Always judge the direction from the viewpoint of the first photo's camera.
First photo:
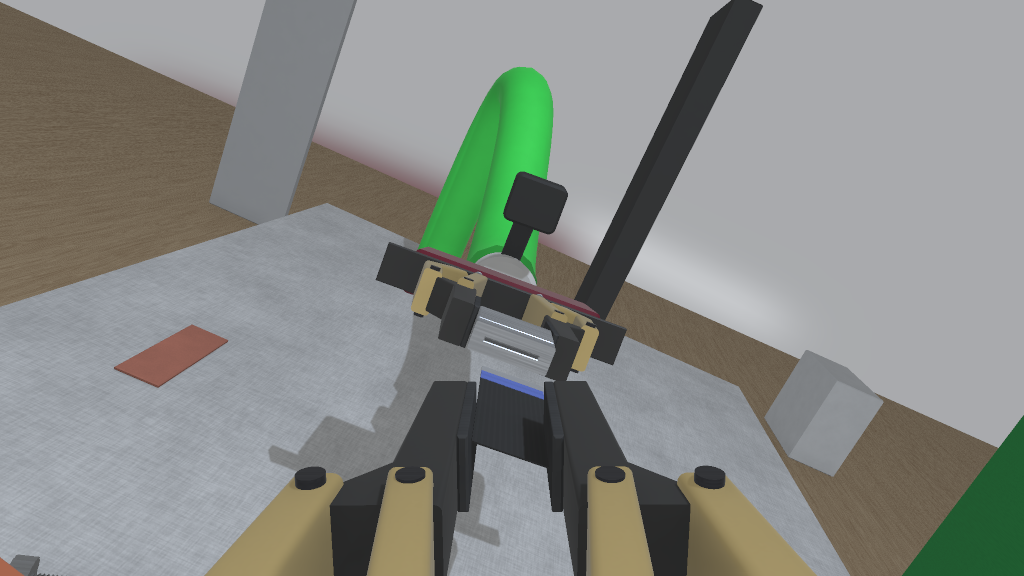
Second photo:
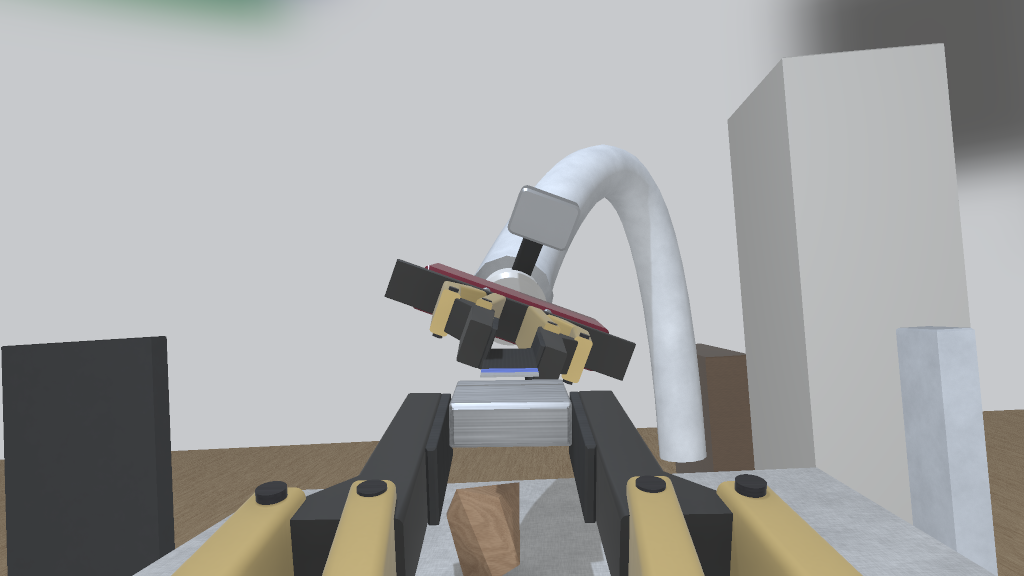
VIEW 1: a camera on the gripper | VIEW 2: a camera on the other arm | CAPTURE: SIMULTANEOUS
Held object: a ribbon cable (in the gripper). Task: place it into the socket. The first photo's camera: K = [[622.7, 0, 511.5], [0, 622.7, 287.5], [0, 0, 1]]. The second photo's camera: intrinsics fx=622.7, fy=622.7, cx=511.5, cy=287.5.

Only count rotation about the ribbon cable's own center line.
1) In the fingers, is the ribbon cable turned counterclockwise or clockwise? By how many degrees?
20 degrees clockwise
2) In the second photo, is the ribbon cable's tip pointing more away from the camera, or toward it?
Toward
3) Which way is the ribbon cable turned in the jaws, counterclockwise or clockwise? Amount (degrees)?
20 degrees clockwise
